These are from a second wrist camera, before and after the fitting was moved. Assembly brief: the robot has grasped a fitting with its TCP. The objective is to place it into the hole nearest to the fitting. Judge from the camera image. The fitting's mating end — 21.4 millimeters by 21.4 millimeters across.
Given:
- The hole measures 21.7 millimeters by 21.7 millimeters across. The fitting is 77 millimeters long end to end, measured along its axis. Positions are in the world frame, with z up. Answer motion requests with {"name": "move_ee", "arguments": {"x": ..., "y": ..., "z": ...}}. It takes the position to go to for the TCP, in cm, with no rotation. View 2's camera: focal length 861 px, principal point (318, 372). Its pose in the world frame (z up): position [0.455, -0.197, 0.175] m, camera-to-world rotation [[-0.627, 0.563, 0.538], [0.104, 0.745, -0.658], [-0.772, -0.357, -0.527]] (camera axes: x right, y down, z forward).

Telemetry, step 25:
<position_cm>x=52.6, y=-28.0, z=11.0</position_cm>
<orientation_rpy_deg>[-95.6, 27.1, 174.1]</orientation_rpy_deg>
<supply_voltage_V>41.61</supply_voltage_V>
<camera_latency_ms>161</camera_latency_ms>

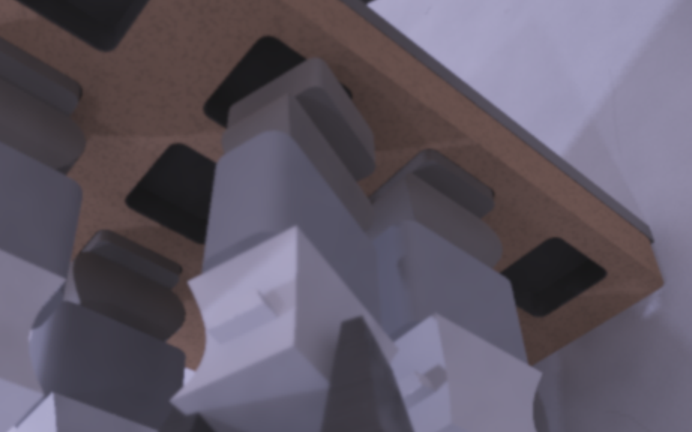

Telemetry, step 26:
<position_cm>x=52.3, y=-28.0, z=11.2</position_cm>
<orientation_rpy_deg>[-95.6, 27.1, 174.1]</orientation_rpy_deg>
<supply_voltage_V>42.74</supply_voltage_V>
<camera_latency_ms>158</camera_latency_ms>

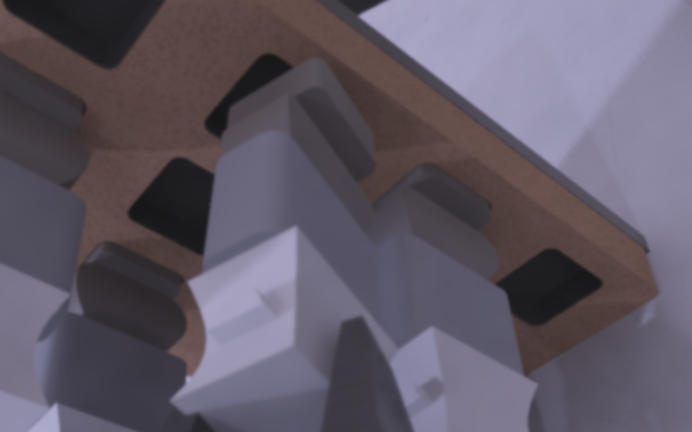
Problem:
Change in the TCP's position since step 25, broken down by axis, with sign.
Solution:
x=-0.3, y=0.0, z=0.2

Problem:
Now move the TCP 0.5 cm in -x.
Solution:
{"name": "move_ee", "arguments": {"x": 51.8, "y": -28.0, "z": 11.2}}

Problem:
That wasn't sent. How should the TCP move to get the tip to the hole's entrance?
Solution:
{"name": "move_ee", "arguments": {"x": 52.7, "y": -28.4, "z": 11.4}}
